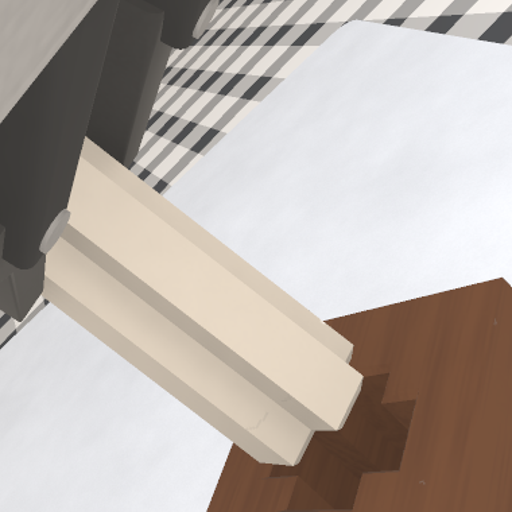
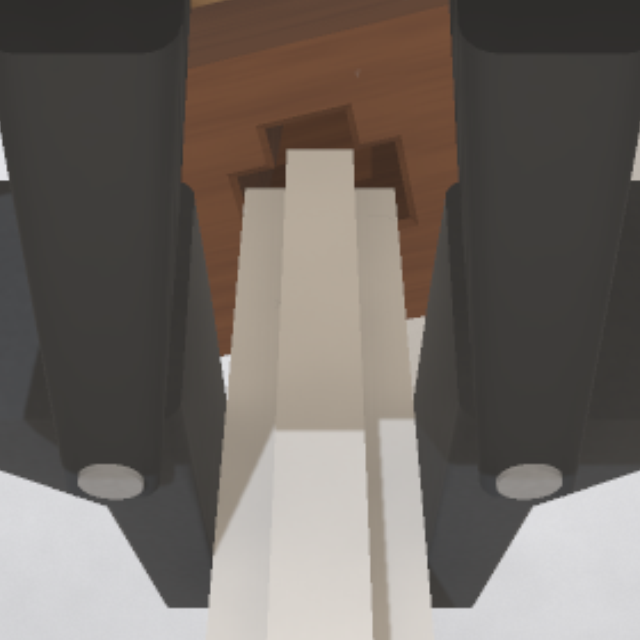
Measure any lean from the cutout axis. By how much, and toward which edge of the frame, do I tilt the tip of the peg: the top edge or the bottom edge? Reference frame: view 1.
6° toward the bottom edge

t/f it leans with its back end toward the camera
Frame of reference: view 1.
false

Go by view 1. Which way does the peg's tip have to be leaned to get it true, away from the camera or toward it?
Away

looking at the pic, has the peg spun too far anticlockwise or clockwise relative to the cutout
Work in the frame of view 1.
clockwise

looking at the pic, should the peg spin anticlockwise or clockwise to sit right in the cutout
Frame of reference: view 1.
anticlockwise

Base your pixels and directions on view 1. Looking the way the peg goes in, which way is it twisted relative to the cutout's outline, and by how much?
Clockwise, 14°

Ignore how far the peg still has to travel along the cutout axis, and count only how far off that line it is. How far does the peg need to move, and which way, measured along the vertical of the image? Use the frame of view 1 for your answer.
1 mm toward the bottom

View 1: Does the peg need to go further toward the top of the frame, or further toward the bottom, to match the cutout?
Further toward the bottom

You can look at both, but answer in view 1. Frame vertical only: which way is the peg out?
Toward the top
